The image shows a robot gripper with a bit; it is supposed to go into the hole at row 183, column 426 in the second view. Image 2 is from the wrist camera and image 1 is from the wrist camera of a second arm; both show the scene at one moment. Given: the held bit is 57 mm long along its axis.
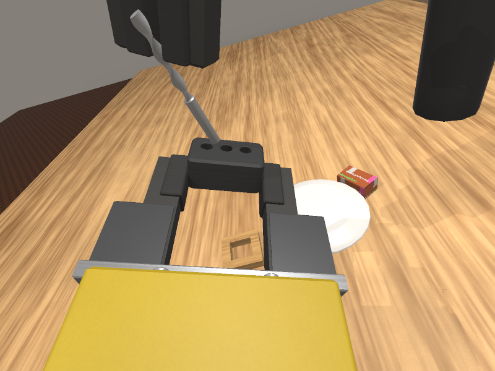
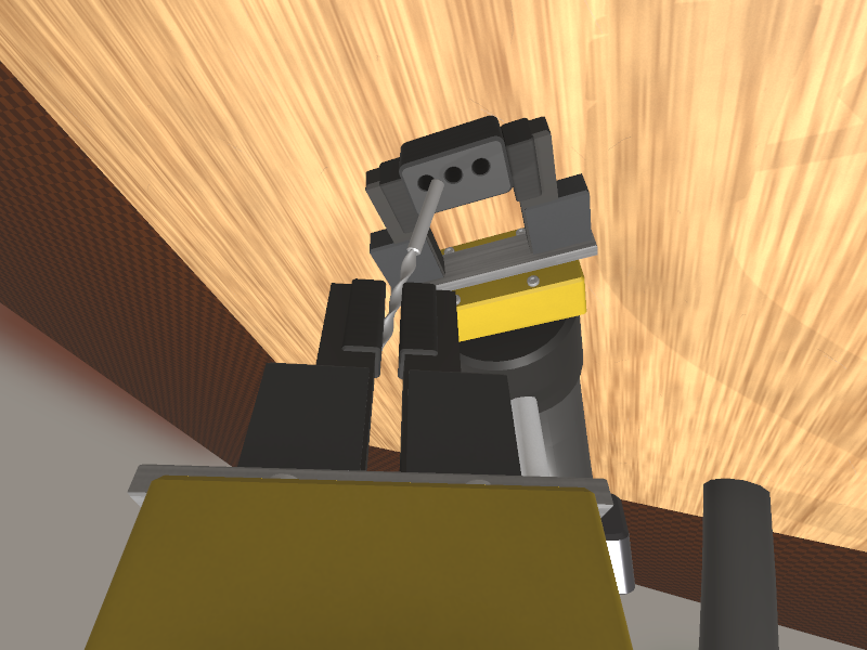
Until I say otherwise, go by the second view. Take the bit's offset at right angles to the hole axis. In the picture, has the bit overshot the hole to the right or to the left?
It has overshot to the right.

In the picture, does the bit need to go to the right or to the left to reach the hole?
It needs to go to the left.

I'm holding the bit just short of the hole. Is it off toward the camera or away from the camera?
It's off toward the camera.

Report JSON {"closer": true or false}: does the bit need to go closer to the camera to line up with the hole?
{"closer": false}

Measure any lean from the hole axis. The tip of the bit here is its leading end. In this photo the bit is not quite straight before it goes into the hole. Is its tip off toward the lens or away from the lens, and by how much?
Toward the lens, 25°

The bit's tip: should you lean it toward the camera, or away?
away

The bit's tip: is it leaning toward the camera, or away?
toward

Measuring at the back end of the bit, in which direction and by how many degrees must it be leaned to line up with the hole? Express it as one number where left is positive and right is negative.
-19°
